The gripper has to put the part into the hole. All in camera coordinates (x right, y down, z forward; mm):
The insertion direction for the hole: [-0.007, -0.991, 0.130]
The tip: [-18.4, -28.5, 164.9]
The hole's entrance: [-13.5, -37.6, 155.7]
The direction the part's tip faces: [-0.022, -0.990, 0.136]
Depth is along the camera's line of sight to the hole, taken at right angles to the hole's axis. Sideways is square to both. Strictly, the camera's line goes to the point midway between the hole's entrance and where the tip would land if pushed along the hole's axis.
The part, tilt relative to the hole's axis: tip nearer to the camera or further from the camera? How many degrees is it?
0°
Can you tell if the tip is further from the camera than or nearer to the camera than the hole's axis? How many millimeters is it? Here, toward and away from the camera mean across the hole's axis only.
further, 10.8 mm
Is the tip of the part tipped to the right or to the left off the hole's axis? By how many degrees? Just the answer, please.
left, 1°
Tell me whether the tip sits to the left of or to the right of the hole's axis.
left
